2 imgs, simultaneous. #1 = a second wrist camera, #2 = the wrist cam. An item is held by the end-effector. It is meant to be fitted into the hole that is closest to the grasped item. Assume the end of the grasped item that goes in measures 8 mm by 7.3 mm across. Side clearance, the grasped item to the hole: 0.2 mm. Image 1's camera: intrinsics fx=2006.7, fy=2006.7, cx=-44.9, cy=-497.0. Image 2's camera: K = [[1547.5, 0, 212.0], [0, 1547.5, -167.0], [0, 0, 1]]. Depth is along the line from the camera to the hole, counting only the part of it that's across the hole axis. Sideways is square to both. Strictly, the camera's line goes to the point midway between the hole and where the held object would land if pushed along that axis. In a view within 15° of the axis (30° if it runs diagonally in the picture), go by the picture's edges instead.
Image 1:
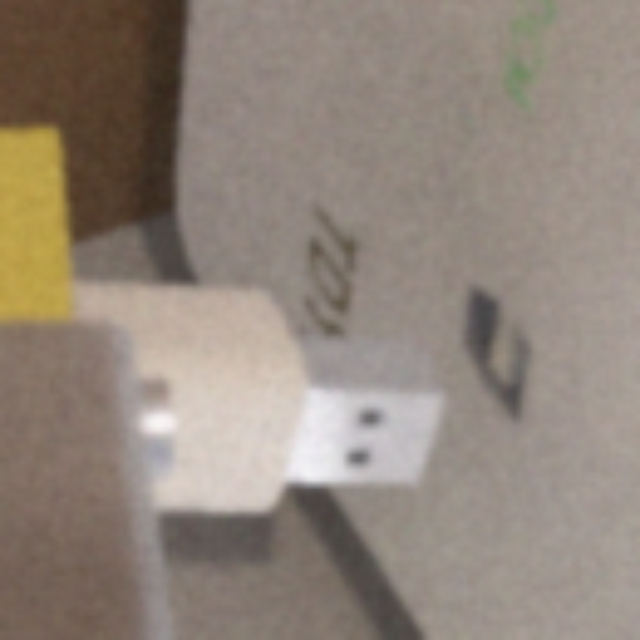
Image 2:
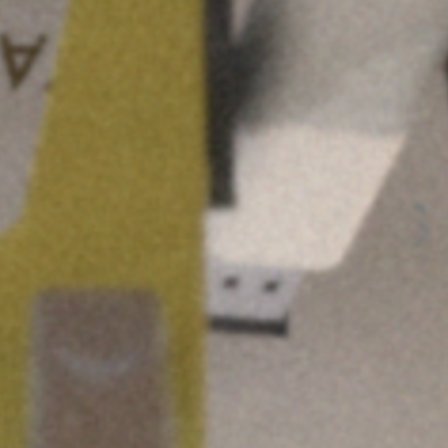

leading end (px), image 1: (414, 404)
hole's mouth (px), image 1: (494, 348)
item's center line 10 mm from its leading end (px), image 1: (292, 399)
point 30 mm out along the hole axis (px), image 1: (145, 461)
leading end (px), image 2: (234, 280)
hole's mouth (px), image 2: (245, 293)
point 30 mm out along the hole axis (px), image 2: (246, 161)
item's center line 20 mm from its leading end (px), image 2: (290, 153)
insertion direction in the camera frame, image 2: [0.01, 0.59, 0.81]
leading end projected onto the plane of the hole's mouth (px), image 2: (235, 311)
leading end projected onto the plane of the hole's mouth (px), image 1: (507, 373)

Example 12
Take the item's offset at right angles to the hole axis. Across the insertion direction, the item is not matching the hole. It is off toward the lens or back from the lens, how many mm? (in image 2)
Toward the lens, 2 mm.

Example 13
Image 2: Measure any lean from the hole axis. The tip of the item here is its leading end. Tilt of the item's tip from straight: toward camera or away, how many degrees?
Toward, 10°

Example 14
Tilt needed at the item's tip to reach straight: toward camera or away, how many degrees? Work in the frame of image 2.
Away, 10°

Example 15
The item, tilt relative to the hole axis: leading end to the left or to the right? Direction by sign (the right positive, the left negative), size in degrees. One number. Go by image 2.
-13

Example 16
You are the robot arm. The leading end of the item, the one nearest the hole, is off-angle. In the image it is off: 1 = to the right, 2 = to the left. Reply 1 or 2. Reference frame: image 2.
2

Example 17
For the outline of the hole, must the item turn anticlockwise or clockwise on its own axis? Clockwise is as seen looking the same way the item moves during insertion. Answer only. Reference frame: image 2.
clockwise
